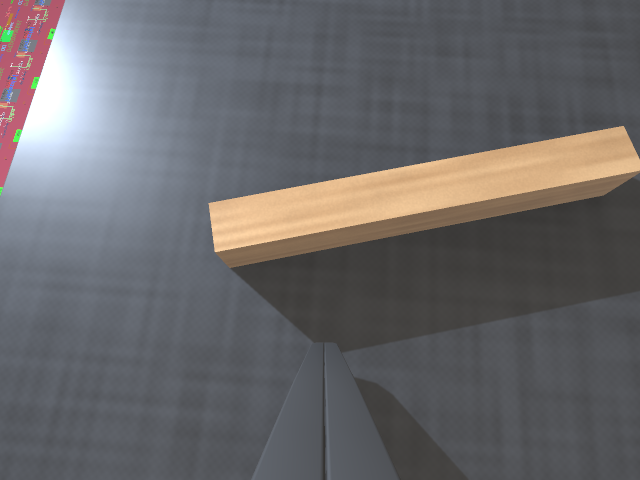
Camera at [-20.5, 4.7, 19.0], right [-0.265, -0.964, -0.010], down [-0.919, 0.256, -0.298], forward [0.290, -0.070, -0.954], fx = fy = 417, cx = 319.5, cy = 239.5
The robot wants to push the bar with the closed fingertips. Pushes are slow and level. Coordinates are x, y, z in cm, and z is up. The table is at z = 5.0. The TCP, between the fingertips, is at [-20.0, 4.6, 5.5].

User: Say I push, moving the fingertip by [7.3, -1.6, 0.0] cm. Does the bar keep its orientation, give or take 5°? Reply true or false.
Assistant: false
